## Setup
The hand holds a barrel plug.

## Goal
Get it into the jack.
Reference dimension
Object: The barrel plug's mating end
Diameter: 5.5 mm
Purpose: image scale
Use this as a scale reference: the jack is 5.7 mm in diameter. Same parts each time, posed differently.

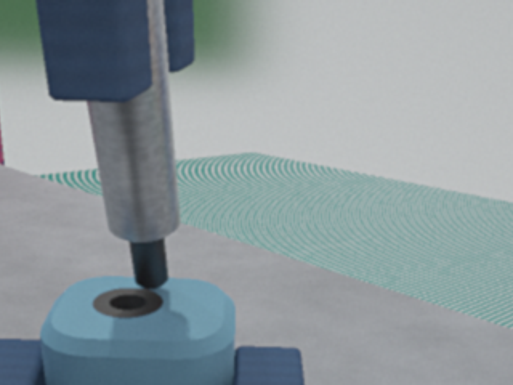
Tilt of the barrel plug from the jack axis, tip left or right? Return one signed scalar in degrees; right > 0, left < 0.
5
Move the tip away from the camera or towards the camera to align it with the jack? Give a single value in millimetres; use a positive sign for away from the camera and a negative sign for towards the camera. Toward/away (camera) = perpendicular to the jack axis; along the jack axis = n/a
-5

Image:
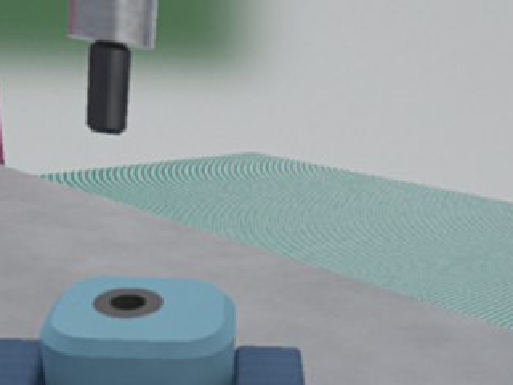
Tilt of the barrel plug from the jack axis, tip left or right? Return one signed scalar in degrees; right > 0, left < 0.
-7
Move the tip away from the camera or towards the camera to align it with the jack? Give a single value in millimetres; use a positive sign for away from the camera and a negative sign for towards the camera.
-1

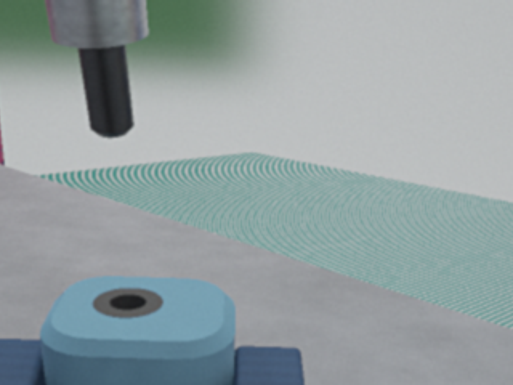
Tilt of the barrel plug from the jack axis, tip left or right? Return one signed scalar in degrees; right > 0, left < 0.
4
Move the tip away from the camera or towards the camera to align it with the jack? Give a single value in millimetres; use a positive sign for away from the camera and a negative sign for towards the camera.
7
